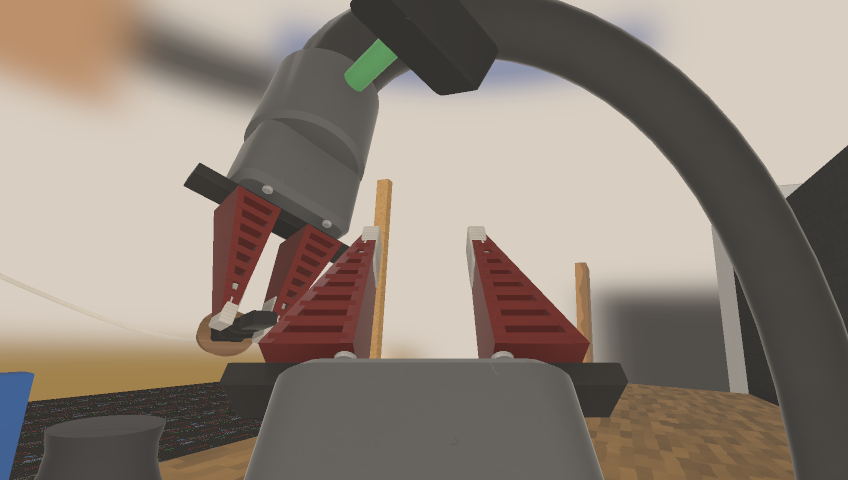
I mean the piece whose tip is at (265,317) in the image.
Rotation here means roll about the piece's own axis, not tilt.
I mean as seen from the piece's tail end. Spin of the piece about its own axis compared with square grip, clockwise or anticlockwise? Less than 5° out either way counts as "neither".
Clockwise
